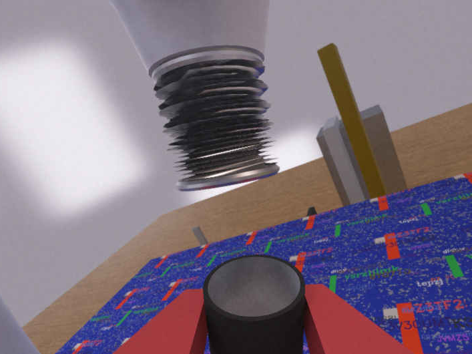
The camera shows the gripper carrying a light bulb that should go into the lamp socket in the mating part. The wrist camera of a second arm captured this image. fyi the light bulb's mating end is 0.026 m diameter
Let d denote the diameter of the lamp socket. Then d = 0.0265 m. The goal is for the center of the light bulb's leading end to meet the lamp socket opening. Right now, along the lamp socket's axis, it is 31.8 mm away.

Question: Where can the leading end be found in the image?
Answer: [229, 180]
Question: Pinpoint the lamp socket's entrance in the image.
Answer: [254, 282]
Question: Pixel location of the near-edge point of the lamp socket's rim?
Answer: [257, 316]
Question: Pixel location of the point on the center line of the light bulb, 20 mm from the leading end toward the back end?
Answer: [213, 95]
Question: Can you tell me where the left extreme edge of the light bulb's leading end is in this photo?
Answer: [180, 189]
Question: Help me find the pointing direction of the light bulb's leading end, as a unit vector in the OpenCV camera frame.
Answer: [0.17, 0.97, 0.15]
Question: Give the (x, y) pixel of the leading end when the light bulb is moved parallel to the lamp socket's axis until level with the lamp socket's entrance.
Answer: [236, 289]
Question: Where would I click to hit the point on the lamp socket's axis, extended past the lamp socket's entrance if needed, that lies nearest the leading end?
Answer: [249, 176]
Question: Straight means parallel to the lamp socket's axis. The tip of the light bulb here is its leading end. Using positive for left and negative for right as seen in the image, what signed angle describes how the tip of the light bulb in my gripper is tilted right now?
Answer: -7°
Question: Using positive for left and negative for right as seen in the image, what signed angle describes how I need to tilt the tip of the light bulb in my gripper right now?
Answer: 7°
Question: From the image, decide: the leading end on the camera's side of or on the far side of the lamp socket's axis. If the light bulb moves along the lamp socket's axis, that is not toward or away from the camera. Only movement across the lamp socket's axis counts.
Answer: Camera's side
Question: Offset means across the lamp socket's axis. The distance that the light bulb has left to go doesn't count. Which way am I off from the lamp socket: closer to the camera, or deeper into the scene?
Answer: Closer to the camera.
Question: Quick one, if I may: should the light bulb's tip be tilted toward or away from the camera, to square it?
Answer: Away
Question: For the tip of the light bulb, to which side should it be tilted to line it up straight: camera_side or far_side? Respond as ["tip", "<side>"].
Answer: ["tip", "far_side"]
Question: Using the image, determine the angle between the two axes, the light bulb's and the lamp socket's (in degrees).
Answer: 14
